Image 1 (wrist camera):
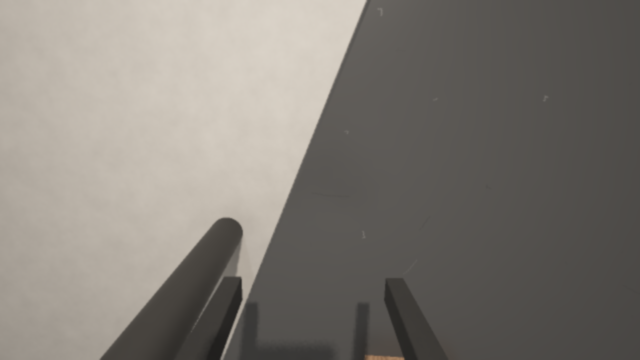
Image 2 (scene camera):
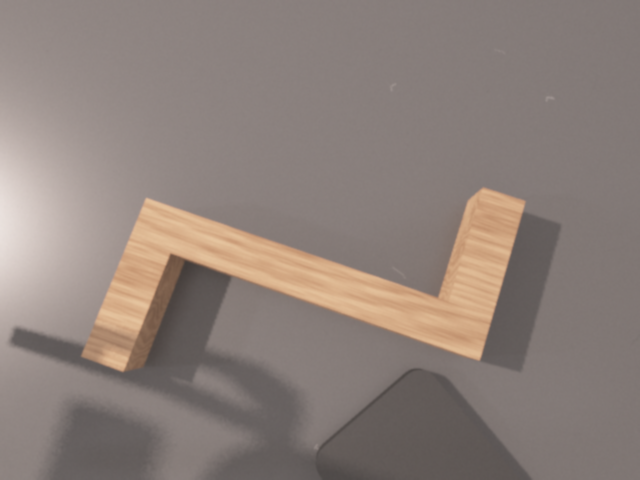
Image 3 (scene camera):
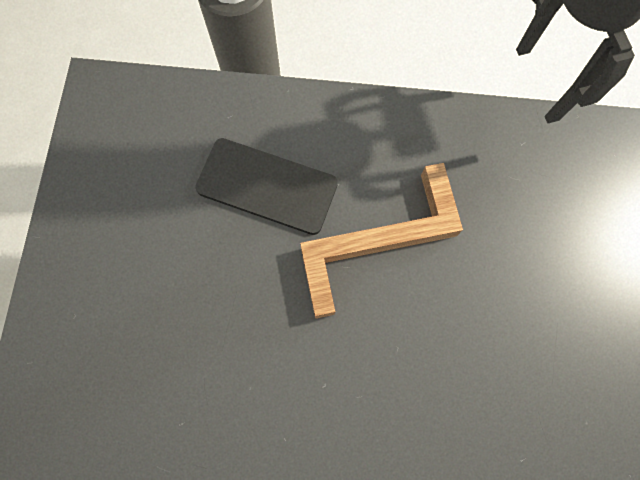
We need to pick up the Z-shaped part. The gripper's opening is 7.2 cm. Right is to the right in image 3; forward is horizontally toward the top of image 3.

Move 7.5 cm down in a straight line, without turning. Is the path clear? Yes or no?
No
